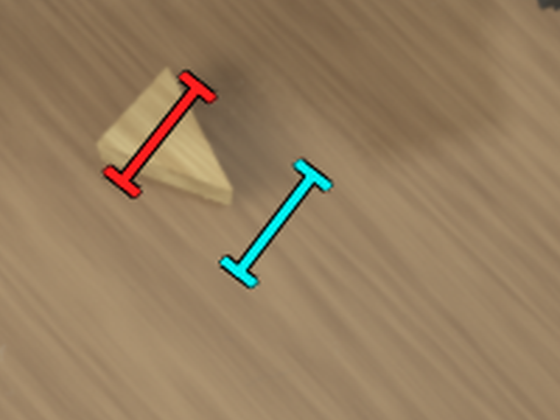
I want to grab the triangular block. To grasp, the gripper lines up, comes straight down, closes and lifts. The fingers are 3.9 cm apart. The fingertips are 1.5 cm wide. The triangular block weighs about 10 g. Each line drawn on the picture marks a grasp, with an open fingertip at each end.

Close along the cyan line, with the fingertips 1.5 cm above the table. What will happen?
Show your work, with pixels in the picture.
Open fingertips: [238, 272] and [313, 175]
Way in: clear.
Between the pads: nothing. They close 0.9 cm to the side of it.
Answer: The fingers miss it, and close on air.
